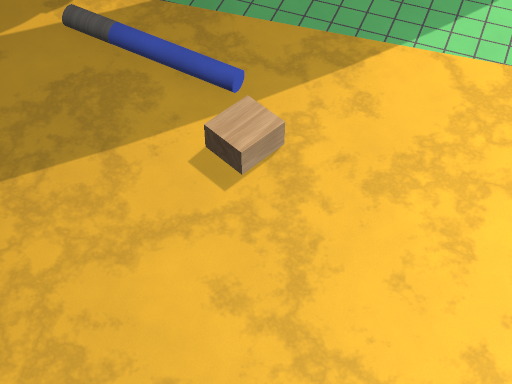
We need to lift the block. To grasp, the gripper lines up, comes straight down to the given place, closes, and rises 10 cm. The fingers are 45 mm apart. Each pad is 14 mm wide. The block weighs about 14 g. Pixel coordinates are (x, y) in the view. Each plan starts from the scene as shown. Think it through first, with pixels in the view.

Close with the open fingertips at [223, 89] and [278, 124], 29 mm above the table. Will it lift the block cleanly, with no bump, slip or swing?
Way in: clear.
Between the pads: nothing. They close 10 mm short of it.
Answer: No.

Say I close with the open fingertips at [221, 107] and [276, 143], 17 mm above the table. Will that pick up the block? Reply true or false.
Way in: clear.
The fingers overlap it by 3 mm from their tips.
Width at the pads: 33 mm
Once gripped, the pads press on it head-on.
Weight: about 14 g
Center of mass: [244, 134], 2 mm horizontally from the middle of where it's gripped
The pads can hold that.
Answer: true

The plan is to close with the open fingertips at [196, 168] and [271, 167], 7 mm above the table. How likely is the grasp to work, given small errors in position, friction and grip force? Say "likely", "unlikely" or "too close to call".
Way in: clear.
The fingers overlap it by 13 mm from their tips.
They only catch its edge, so the first finger pushes it aside.
Answer: unlikely

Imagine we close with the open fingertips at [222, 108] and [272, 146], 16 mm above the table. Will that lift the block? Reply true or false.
Way in: clear.
The fingers overlap it by 4 mm from their tips.
Width at the pads: 32 mm
Once gripped, the pads press on it head-on.
Weight: about 14 g
Center of mass: [244, 134], 1 mm horizontally from the middle of where it's gripped
The pads can hold that.
Answer: true

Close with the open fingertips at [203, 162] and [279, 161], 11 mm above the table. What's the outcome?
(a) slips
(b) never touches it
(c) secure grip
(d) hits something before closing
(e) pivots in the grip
Way in: clear.
The fingers overlap it by 9 mm from their tips.
They meet a corner or a slope.
That's too steep for friction to hold.
Answer: a

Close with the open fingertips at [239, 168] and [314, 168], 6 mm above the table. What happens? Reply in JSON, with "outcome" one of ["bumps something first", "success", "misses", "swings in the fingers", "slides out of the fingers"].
Way in: a finger hits the block at [238, 151].
Answer: {"outcome": "bumps something first"}

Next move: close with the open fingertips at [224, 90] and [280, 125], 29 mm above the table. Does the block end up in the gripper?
Way in: clear.
Between the pads: nothing. They close 9 mm short of it.
Answer: No.

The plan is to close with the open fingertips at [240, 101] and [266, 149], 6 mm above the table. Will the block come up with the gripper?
Way in: a finger hits the block at [267, 135].
Answer: No.
